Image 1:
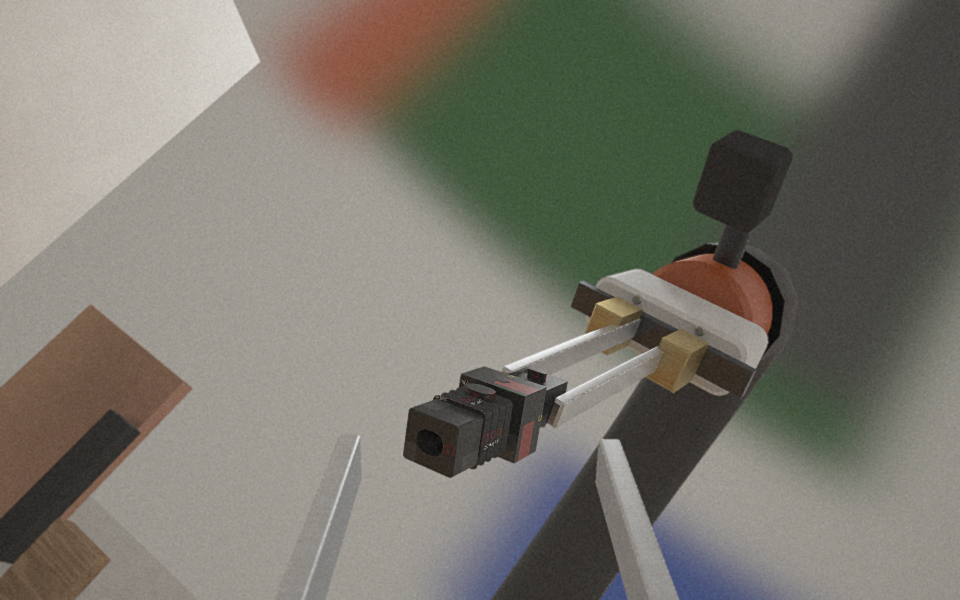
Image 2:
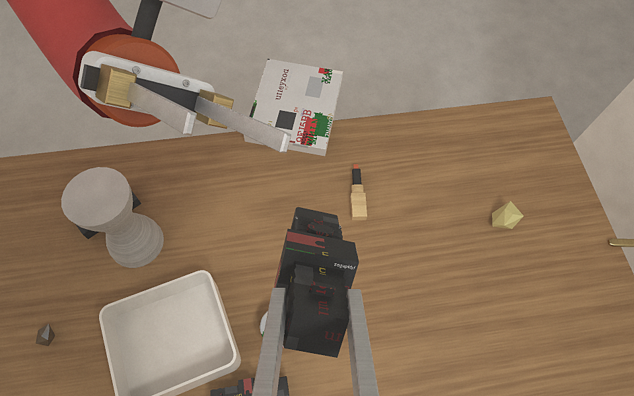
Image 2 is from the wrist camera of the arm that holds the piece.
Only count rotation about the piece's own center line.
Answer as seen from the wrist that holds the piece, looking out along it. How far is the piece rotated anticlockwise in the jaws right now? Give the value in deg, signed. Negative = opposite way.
-12
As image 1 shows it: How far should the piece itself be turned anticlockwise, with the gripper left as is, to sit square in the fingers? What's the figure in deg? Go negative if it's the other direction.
-12
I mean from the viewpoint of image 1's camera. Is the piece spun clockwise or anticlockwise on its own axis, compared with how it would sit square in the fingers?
anticlockwise
